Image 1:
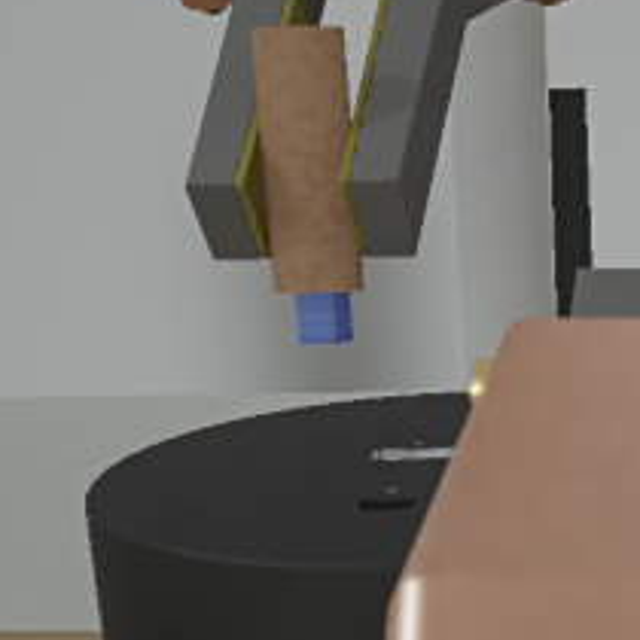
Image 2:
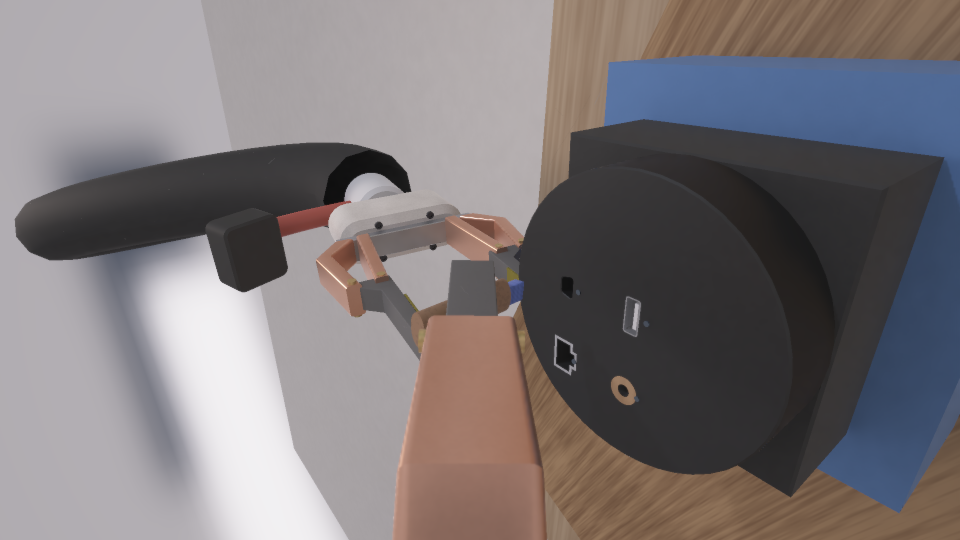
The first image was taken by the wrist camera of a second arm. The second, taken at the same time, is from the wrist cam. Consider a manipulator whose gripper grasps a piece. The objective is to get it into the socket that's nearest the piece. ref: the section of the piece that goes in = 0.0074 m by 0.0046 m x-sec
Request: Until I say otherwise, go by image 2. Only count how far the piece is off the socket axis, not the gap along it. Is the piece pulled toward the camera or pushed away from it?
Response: pulled

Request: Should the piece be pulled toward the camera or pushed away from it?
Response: pushed

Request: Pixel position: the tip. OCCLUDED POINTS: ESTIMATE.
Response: (518, 288)

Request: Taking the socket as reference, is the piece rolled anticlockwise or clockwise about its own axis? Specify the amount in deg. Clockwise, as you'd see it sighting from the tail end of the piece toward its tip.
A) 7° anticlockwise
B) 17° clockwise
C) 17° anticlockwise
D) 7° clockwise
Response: D

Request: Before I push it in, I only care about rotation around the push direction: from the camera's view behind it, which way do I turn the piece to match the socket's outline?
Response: Counterclockwise

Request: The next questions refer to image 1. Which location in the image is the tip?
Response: (323, 342)

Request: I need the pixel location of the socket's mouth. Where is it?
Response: (386, 504)

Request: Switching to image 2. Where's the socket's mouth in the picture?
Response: (566, 286)

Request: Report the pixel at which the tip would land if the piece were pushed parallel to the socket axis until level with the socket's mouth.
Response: (566, 269)

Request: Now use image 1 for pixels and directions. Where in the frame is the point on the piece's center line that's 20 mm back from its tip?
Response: (310, 192)

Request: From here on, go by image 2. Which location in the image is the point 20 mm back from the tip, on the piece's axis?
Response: (473, 307)

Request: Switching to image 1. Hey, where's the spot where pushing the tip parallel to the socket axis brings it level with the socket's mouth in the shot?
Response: (337, 506)

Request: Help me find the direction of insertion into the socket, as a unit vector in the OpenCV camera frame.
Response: [0.02, 0.96, 0.27]

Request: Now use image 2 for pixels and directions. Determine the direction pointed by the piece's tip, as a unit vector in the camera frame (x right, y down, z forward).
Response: [0.76, -0.29, 0.58]

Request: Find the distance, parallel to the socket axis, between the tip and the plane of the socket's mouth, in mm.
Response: 23.2 mm

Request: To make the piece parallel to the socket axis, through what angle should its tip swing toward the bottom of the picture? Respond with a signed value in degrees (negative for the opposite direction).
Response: 1

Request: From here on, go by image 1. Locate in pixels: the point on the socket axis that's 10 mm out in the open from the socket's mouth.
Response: (381, 434)

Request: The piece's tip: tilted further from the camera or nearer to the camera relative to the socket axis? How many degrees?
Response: 2° nearer
